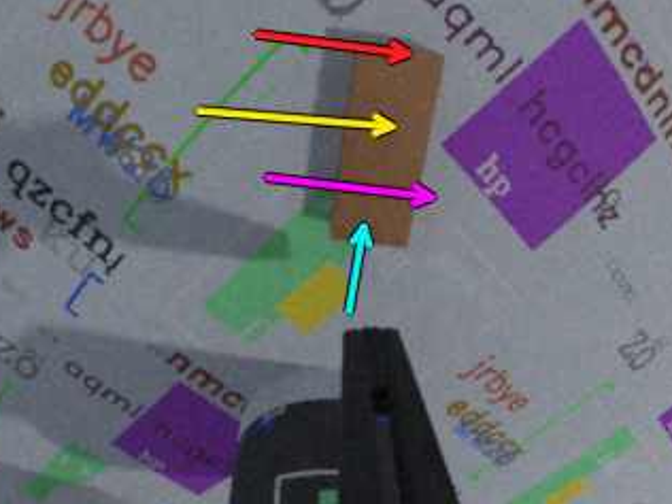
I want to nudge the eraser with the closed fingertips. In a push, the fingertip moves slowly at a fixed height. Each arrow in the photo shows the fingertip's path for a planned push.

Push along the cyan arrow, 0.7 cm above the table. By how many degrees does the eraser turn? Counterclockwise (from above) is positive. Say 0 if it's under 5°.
0
